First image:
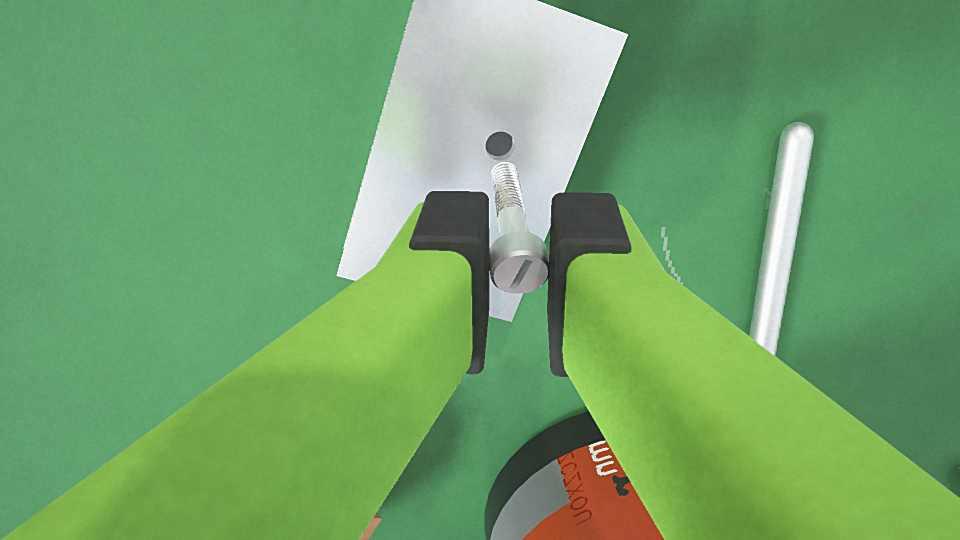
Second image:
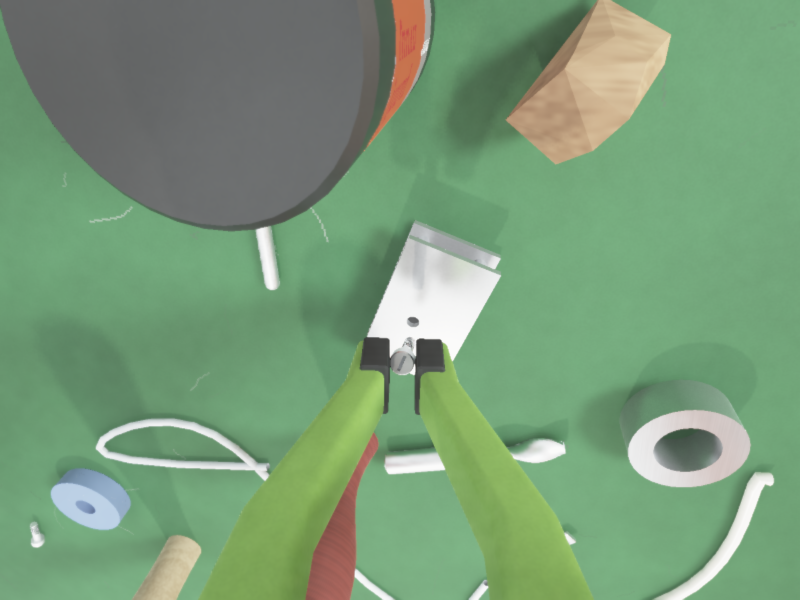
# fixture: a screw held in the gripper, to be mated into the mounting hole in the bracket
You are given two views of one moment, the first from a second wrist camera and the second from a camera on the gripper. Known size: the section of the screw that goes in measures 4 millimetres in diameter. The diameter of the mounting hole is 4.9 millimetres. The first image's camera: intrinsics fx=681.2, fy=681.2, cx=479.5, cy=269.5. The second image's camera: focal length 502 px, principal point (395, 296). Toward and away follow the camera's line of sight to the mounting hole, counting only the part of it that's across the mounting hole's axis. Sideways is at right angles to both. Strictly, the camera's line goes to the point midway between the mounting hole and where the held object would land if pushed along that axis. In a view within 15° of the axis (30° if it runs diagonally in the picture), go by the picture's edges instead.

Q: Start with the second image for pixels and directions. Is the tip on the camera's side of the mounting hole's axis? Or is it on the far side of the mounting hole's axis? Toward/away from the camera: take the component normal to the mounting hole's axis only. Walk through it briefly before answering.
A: The second image: tip at (410, 342), mounting hole at (412, 322)
The first image: tip at (504, 172), mounting hole at (500, 146)
Let g be the gap along the axis, d the offset away from the second image's camera, and s the offset to the right in the second image
s ≈ 0.7 mm
In the second image it looks 6.8 mm out along the axis: 0.58 g + 0.81 d = 6.8
In the first image it looks 3.7 mm out along the axis: 0.27 g - 0.8 d - 0.53 s = 3.7
Solving: g = 12.8 mm, d = -0.8 mm
Final answer: Camera's side
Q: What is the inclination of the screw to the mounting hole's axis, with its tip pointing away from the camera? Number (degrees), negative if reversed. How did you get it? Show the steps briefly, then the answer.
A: If it were straight, the screw would be seen about 38° from end-on
It's seen about 18° from end-on
Its tail end leans 38 - 18 = 20° towards the camera, so its tip points away from the camera
Final answer: 20
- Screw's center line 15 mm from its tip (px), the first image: (515, 240)
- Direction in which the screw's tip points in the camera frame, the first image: [-0.07, -0.70, 0.71]
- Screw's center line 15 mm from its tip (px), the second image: (404, 356)
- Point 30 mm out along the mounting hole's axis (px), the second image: (399, 376)
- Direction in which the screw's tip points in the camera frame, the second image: [0.14, -0.21, 0.97]
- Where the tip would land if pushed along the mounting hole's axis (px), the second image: (415, 320)
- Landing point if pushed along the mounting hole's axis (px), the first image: (495, 149)
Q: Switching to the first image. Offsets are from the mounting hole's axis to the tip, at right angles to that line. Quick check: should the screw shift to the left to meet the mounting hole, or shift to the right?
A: It should shift to the right.
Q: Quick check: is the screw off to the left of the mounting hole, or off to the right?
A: It's off to the left.
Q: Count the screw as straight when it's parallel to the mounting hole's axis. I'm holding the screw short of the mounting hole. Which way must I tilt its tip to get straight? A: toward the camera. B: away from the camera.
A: B
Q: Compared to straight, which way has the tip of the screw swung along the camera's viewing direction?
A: Toward the camera
